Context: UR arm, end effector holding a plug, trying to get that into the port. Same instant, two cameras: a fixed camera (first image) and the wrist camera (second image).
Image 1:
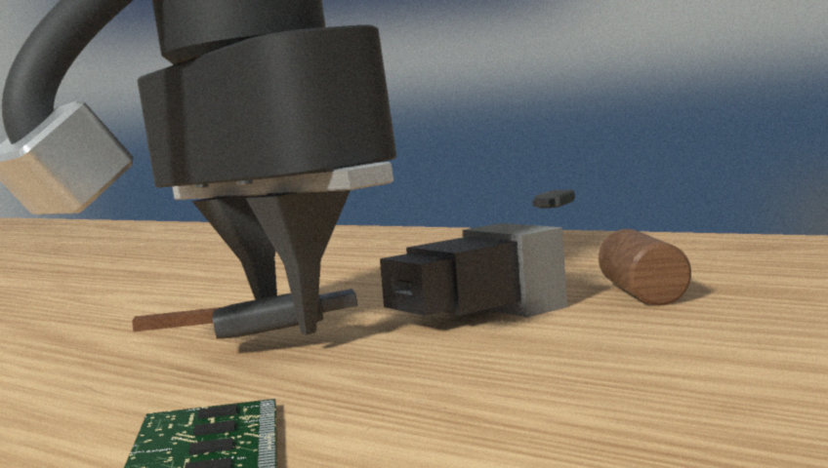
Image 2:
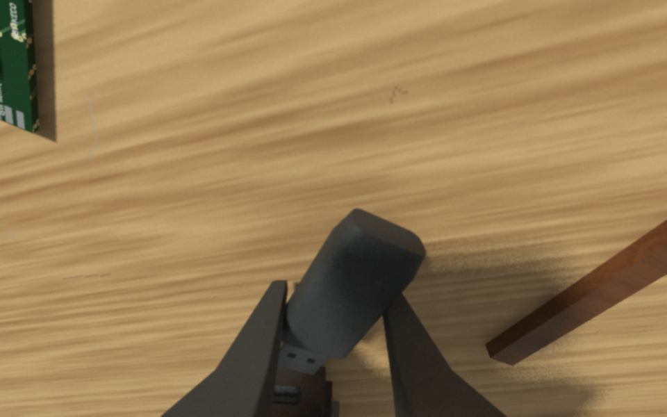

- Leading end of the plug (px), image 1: (355, 296)
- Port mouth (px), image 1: (401, 286)
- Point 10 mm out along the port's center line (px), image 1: (377, 291)
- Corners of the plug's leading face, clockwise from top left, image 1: (352, 288), (355, 292), (358, 306), (355, 300)
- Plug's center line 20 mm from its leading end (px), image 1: (296, 308)
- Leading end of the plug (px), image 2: (293, 361)
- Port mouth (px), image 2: (280, 394)
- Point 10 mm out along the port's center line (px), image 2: (276, 377)
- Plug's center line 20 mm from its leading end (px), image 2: (326, 316)
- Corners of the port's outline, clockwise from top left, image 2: (261, 385), (302, 387), (300, 404), (257, 402)
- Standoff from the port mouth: 15.9 mm
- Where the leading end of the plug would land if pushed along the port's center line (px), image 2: (297, 390)
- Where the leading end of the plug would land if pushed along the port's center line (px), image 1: (394, 289)
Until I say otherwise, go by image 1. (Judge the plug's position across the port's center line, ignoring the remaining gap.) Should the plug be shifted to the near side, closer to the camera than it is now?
Yes
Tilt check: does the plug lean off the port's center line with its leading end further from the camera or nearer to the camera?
Nearer
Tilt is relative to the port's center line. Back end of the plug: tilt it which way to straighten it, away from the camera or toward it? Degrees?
Toward the camera, 27°
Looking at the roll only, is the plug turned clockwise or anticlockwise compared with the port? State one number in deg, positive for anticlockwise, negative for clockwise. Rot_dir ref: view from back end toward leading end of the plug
+3
